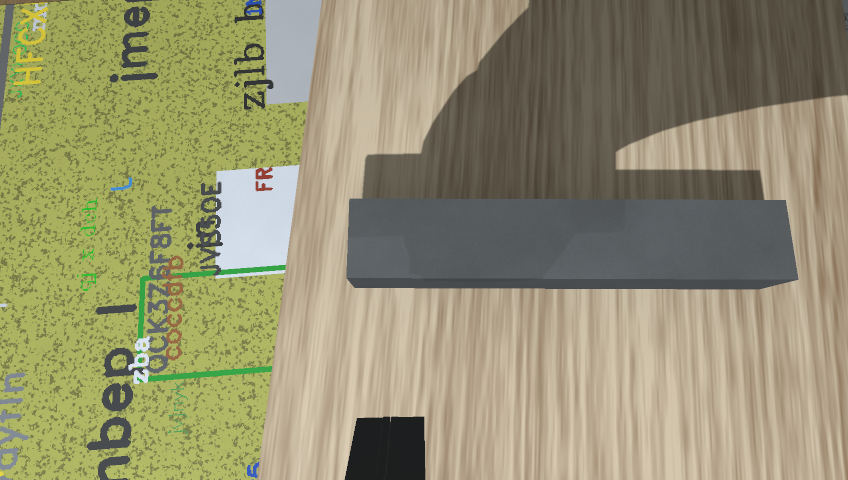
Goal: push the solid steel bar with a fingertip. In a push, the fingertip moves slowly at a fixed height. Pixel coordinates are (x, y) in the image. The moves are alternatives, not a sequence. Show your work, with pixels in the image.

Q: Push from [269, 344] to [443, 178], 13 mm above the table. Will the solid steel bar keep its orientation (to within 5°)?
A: Center of mass: [561, 245]
Looking along the push, its line passes 56 mm left of the center of mass.
Pushing on the left turns it clockwise.
Answer: No

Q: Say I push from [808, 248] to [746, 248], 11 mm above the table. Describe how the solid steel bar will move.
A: Center of mass: [561, 245]
The line of the push goes through the center of mass.
That leaves almost no lever to turn it.
Answer: It slides along with almost no turn.

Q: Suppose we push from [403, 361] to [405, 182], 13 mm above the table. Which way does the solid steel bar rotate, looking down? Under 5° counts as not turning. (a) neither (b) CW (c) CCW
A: Center of mass: [561, 245]
Looking along the push, its line passes 67 mm left of the center of mass.
Pushing on the left turns it clockwise.
Answer: b

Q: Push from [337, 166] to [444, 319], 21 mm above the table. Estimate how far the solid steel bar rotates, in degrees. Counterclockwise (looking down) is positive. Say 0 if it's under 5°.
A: Center of mass: [561, 245]
Looking along the push, its line passes 60 mm right of the center of mass.
Pushing on the right turns it counterclockwise.
Answer: 34

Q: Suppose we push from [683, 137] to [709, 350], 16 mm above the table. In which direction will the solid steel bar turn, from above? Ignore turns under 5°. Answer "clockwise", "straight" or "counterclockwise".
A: Center of mass: [561, 245]
Looking along the push, its line passes 56 mm left of the center of mass.
Pushing on the left turns it clockwise.
Answer: clockwise
